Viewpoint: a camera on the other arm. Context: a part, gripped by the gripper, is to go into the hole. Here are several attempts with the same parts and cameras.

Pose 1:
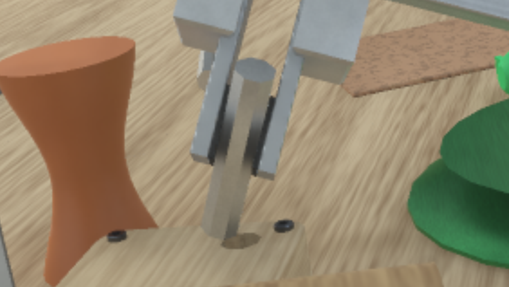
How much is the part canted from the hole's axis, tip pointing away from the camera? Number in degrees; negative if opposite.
23

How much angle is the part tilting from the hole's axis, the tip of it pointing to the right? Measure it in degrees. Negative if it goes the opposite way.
-17

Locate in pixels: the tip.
(219, 226)

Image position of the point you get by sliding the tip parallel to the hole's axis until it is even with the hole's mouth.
(222, 241)

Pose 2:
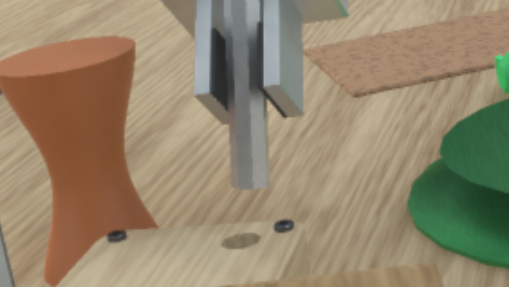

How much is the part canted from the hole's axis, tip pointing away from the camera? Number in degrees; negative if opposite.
-9

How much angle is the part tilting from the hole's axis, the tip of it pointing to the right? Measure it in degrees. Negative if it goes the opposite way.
-7

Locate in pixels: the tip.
(250, 185)

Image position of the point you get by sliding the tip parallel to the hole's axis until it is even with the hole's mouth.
(258, 227)

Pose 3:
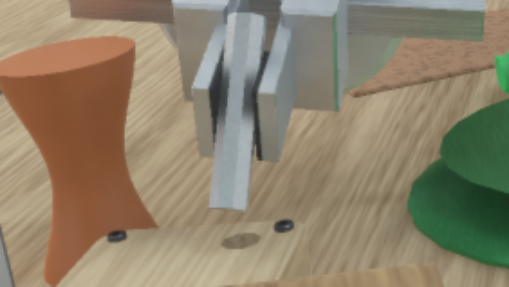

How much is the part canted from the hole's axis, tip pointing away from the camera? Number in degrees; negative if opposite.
-25

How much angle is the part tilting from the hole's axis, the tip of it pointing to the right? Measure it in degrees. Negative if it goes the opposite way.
-16

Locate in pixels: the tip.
(228, 209)

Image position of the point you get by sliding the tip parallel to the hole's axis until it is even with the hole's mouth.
(235, 248)

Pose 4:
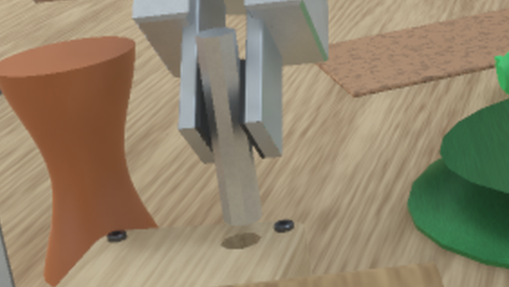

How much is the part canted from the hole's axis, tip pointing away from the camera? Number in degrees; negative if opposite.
0

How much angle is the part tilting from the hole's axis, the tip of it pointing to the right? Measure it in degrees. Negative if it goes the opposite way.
-1

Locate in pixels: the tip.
(243, 218)

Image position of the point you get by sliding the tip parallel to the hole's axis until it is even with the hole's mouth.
(246, 234)

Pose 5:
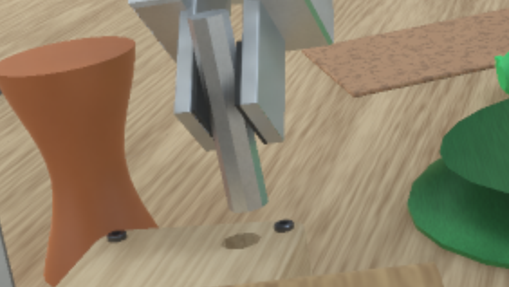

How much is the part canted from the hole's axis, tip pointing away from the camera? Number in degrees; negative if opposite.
-2

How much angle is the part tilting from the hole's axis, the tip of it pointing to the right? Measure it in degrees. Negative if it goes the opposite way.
2

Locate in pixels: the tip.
(248, 205)

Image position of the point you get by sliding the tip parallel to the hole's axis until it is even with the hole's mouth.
(255, 242)

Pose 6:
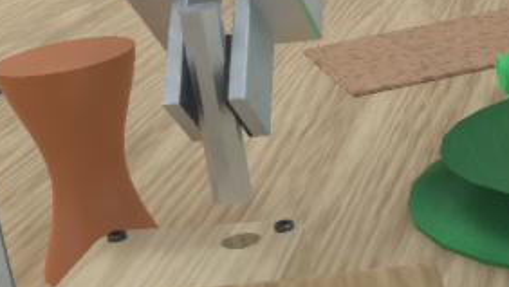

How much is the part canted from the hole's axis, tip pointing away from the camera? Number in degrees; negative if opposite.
0

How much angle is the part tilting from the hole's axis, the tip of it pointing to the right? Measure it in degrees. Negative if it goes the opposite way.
0

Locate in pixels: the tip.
(233, 197)

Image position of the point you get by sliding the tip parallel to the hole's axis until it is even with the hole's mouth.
(240, 241)

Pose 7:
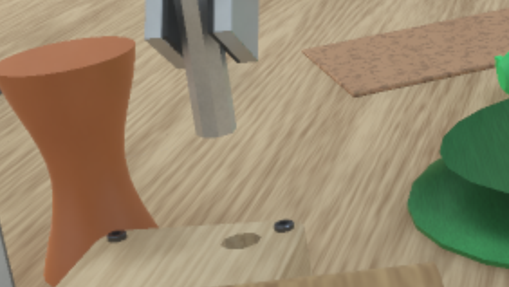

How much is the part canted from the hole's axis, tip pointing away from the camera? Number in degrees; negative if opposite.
1

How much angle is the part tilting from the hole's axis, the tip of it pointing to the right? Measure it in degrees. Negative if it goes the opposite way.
-1

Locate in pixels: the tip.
(216, 131)

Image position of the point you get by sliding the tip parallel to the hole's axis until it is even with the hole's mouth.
(237, 247)

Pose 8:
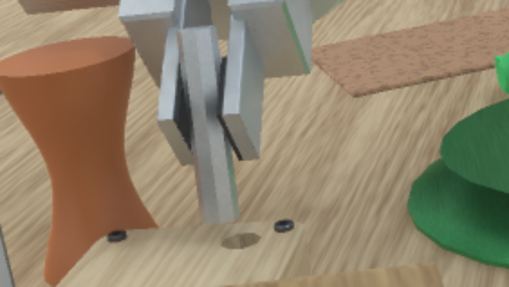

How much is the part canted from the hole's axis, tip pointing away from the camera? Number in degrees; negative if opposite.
-7

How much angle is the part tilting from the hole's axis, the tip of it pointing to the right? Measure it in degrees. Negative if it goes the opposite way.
-3

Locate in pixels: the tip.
(220, 219)

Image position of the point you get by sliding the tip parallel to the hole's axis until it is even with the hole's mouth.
(224, 237)
